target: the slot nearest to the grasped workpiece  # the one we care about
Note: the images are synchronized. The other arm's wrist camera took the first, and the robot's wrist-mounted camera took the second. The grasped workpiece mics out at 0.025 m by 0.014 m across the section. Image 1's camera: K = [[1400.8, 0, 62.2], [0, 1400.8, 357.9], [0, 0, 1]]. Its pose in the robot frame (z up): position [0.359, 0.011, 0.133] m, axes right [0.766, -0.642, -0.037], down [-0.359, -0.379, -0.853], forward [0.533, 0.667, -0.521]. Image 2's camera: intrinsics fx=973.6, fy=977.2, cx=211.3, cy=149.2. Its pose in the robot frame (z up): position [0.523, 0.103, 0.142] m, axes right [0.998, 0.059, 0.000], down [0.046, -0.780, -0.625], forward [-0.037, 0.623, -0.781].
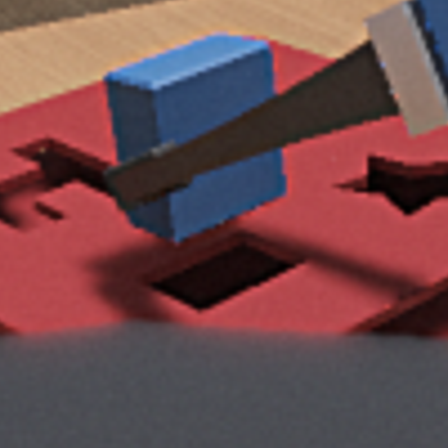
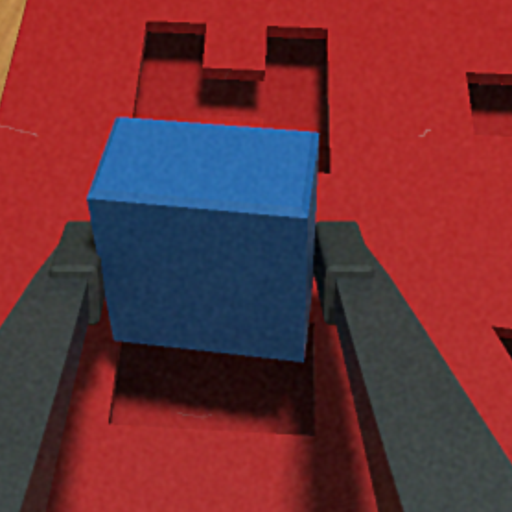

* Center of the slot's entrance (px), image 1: (223, 269)
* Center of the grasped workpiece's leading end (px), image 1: (208, 212)
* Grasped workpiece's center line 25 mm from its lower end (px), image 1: (189, 75)
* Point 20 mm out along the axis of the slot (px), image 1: (226, 165)
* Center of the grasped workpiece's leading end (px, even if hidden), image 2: (216, 311)
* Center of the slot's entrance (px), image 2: (215, 371)
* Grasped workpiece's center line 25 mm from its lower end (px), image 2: (206, 179)
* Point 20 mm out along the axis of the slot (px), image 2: (215, 299)
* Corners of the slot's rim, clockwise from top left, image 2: (122, 312), (315, 322), (315, 436), (108, 424)
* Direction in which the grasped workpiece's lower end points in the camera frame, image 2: [0.05, 0.73, 0.68]
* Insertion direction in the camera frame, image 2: [0.00, 0.62, 0.78]
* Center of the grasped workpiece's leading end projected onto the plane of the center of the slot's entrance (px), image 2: (216, 345)
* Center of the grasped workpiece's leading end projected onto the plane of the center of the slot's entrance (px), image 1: (207, 261)
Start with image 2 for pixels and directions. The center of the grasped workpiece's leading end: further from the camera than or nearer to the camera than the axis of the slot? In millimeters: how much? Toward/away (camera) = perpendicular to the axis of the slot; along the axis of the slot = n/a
Further, 4.0 mm
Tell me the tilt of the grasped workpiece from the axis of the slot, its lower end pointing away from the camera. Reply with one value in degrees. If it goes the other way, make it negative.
-8
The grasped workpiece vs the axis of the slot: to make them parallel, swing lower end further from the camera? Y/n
Yes
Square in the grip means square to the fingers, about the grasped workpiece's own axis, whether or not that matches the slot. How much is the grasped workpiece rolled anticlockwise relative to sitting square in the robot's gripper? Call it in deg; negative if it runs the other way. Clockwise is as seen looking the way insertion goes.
-10
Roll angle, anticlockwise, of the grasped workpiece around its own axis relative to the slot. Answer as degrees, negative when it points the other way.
-6
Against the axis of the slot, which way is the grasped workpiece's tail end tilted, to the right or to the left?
Left
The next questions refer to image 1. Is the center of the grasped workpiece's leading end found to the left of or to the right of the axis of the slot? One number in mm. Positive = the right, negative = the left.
-3.0
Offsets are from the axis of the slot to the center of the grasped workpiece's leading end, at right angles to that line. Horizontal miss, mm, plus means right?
-3.0 mm
